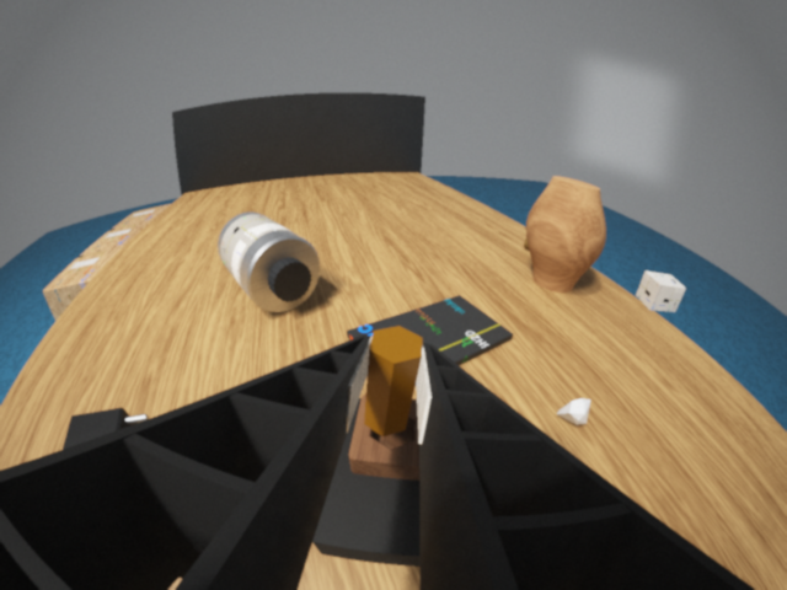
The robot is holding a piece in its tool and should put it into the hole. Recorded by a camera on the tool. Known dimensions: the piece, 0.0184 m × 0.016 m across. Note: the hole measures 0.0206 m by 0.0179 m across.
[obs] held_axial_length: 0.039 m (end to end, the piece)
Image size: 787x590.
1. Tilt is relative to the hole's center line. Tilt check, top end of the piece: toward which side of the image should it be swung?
Left
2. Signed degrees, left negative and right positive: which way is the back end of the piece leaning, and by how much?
+3.7°
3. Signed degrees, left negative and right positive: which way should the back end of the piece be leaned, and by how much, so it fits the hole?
-3.7°
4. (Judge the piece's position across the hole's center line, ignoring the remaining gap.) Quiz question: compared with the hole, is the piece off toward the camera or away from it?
Toward it
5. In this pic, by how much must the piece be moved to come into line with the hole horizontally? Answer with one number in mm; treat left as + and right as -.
-3.1 mm
